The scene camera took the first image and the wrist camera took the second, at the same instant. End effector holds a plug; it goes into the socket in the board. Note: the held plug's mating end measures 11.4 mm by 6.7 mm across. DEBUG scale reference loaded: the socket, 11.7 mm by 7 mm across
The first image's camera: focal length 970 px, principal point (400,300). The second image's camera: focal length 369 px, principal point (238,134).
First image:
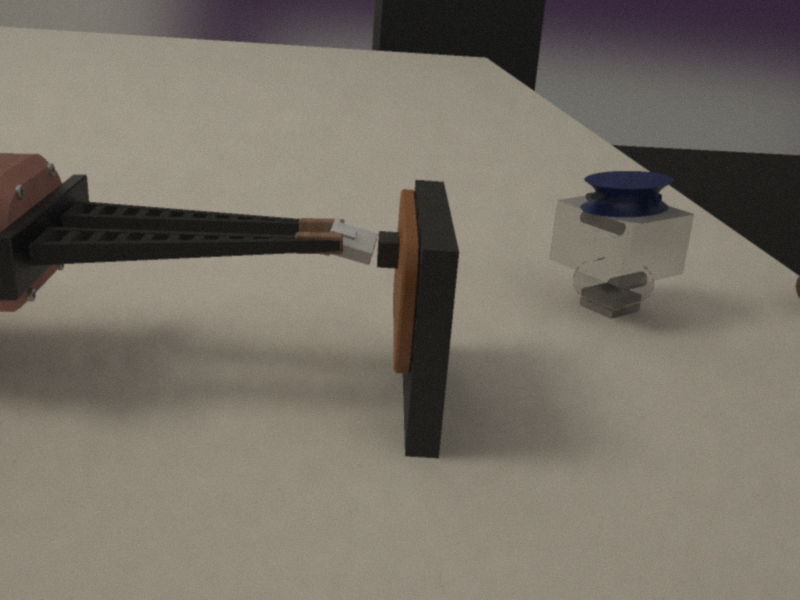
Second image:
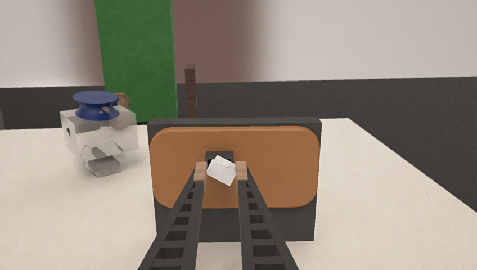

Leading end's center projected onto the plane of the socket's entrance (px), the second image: (224,164)
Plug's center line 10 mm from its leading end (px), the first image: (347,241)
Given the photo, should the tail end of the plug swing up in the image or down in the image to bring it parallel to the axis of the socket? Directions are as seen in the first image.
Down
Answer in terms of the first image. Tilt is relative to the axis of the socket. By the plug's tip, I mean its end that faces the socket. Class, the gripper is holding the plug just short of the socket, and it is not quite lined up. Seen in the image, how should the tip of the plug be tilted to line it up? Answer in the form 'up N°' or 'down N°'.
up 13°
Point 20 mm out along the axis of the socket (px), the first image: (324,245)
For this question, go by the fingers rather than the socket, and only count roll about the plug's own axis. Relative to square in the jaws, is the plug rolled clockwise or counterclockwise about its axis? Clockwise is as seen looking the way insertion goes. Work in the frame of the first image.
Clockwise
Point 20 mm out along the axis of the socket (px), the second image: (217,182)
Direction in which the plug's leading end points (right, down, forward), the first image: [0.96, 0.28, 0.05]
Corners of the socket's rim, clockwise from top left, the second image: (207,159), (230,159), (230,171), (208,171)
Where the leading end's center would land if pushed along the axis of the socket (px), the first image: (377,249)
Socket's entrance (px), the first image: (377,248)
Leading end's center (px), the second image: (224,165)
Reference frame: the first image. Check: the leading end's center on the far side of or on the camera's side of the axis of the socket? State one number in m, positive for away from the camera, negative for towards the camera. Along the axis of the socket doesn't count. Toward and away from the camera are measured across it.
-0.0026
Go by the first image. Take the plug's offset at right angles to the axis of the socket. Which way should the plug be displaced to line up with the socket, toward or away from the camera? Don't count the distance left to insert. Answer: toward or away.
away
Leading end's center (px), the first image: (374,249)
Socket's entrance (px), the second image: (219,165)
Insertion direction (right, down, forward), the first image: [1.00, 0.06, 0.03]
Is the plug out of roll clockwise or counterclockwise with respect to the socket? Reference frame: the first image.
Clockwise
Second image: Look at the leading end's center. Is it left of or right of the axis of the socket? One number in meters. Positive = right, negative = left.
0.0025
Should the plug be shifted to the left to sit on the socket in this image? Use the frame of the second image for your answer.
Yes
